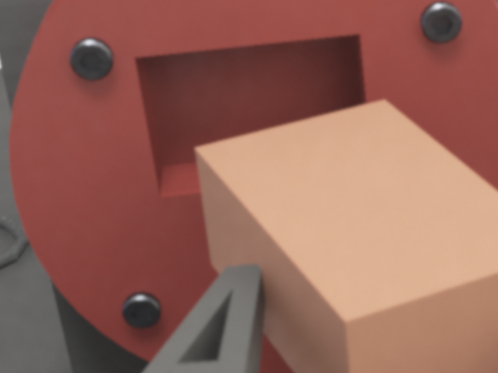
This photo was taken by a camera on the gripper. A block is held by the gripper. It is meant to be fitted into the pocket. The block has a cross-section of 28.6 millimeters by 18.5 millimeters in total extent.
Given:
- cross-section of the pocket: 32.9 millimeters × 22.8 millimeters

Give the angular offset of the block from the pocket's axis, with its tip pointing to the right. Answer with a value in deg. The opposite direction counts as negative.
-20.4
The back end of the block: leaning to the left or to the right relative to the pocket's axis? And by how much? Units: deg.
20.4° right
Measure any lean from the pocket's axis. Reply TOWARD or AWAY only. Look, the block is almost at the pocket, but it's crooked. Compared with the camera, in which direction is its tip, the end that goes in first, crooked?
TOWARD
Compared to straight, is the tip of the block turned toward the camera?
Yes
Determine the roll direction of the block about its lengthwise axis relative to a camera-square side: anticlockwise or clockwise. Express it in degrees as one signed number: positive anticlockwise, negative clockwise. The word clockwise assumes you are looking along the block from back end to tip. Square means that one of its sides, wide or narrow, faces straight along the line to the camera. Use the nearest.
-33.4
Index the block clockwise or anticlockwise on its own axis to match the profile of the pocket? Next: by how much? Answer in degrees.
0.9° anticlockwise
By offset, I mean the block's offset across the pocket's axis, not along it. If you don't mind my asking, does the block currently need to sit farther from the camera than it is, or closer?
closer
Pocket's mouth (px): (257, 117)
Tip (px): (298, 181)
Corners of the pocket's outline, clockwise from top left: (134, 57), (360, 33), (372, 172), (159, 197)
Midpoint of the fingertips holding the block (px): (405, 269)
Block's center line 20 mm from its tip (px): (358, 243)
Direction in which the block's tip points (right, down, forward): [-0.48, -0.45, 0.76]
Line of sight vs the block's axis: 34.3°
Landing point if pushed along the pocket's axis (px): (293, 139)
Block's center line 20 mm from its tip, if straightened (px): (305, 247)
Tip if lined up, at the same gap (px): (260, 157)
